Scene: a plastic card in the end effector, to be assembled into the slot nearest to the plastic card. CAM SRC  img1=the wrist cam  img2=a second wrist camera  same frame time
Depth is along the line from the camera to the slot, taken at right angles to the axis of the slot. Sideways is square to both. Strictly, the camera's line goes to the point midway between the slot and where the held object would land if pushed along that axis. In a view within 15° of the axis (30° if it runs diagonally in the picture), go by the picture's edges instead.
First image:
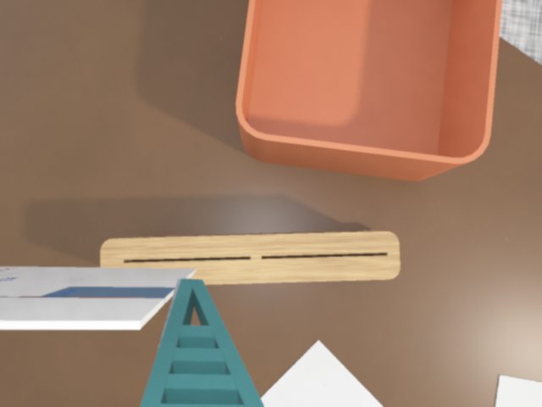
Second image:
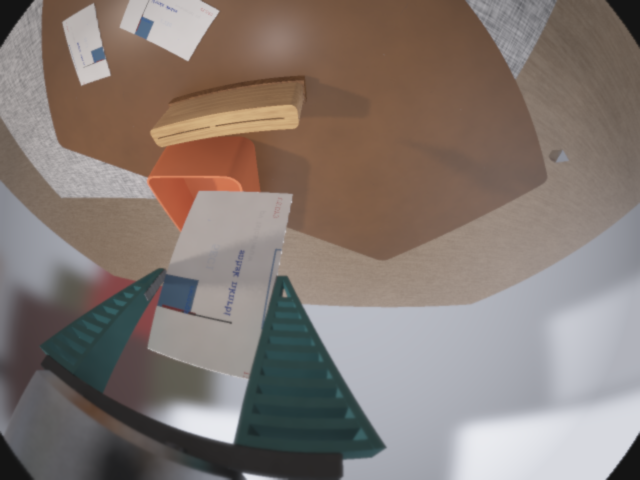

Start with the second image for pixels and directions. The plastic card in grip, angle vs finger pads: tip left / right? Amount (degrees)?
4 degrees right
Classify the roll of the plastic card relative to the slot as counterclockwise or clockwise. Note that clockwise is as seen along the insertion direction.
Clockwise
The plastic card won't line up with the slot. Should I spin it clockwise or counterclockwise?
Spin it 2° counterclockwise.
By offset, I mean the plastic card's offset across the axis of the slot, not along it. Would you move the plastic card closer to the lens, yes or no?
No
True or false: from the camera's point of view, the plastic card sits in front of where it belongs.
True
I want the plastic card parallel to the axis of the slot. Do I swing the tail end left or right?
Right
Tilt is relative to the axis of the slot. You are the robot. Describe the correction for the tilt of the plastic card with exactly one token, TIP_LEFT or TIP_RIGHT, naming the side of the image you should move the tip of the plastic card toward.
TIP_LEFT
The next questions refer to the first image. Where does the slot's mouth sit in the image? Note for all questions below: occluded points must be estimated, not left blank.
(186, 259)
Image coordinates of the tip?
(101, 269)
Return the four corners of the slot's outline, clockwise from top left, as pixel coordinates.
(125, 259), (247, 256), (247, 259), (125, 262)
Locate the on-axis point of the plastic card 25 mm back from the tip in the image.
(72, 276)
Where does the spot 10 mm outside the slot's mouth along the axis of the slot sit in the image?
(183, 260)
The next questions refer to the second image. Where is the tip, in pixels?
(242, 191)
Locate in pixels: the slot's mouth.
(248, 121)
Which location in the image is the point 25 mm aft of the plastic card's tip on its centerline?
(228, 232)
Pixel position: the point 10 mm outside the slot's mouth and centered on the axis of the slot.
(244, 129)
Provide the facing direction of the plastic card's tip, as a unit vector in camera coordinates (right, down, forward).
[0.09, -0.87, 0.48]
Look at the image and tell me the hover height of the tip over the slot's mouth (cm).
6.87
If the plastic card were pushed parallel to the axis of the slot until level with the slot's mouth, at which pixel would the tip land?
(266, 119)
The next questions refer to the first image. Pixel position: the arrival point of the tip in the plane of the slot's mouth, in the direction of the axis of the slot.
(154, 260)
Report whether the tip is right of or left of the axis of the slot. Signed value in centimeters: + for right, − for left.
-1.39
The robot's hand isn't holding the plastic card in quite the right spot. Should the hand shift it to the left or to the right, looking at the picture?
It should shift it to the right.
